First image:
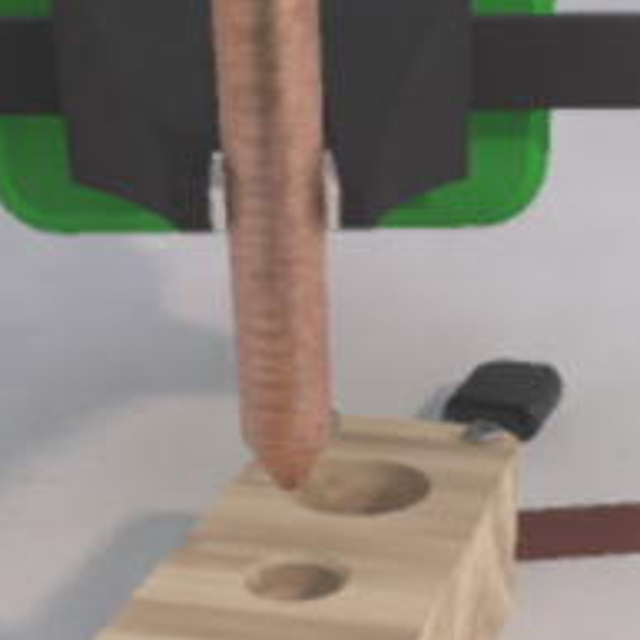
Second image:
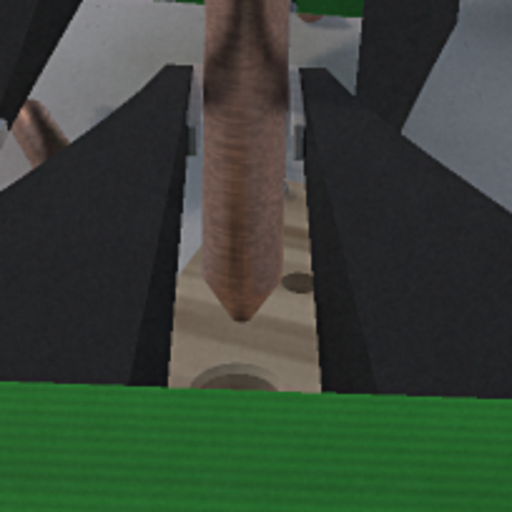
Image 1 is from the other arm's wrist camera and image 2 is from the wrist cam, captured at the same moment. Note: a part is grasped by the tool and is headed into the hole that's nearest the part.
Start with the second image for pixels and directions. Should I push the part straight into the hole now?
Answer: Yes. It's lined up and straight, so push it straight in.
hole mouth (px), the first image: [294, 576]
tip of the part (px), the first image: [289, 485]
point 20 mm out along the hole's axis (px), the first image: [286, 417]
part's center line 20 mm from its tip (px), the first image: [280, 314]
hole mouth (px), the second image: [239, 395]
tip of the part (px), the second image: [241, 316]
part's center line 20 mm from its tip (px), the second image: [244, 176]
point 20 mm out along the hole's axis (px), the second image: [242, 260]
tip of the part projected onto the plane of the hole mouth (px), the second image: [239, 394]
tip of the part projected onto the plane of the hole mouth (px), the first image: [293, 577]
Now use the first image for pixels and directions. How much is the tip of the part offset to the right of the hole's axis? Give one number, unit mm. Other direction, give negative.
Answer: 0.0
